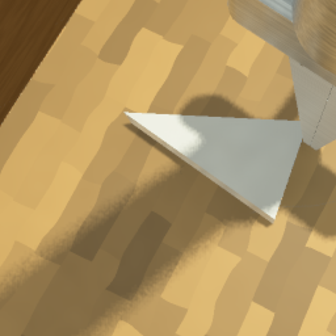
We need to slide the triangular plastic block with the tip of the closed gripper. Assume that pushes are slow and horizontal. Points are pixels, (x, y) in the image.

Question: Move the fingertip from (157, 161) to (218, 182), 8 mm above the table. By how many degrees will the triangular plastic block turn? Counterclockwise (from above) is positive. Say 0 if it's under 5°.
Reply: 0
